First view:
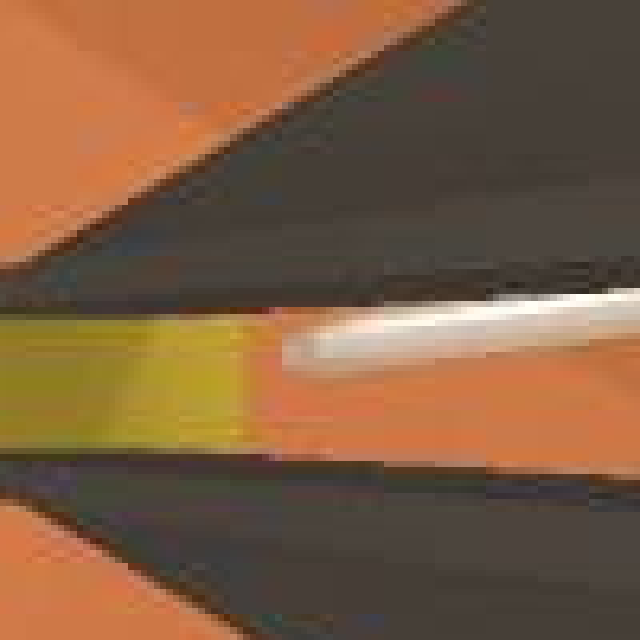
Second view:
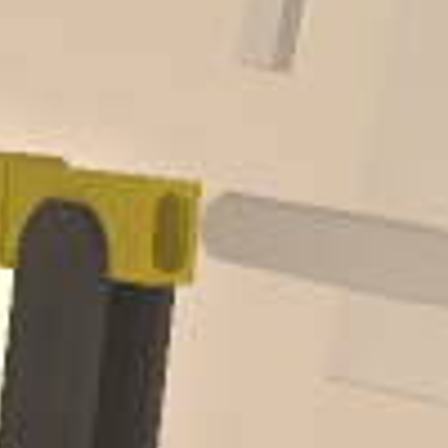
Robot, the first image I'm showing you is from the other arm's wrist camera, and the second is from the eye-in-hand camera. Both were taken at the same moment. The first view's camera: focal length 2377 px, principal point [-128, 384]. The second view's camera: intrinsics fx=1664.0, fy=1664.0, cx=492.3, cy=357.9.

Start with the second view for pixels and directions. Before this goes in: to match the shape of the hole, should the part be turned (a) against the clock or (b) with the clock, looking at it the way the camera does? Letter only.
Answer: a

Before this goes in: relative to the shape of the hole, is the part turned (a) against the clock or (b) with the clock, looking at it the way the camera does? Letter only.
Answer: b

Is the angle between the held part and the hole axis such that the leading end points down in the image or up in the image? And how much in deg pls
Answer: 2° up
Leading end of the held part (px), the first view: [299, 349]

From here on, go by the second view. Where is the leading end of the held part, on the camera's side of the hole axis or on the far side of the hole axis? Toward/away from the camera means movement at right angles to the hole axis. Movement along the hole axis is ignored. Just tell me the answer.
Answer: Camera's side
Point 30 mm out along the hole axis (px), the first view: [498, 383]
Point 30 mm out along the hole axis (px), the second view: [307, 252]
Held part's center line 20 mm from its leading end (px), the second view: [289, 238]
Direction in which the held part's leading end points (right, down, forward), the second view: [-0.66, -0.17, 0.73]
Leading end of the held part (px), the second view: [208, 222]
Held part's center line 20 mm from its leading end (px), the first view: [499, 324]

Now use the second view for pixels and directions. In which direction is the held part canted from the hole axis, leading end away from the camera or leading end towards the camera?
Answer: Away
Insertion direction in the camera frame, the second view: [-0.74, -0.14, 0.66]
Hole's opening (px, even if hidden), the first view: [189, 383]
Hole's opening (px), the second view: [171, 232]
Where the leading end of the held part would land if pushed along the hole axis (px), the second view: [157, 215]
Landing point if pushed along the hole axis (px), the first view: [173, 348]

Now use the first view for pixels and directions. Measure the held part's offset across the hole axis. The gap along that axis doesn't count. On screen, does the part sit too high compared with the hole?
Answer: Yes

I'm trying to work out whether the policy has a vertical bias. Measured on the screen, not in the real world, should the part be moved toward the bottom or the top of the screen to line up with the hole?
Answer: Bottom

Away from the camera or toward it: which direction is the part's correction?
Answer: Toward the camera.

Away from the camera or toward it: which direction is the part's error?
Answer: Away from the camera.
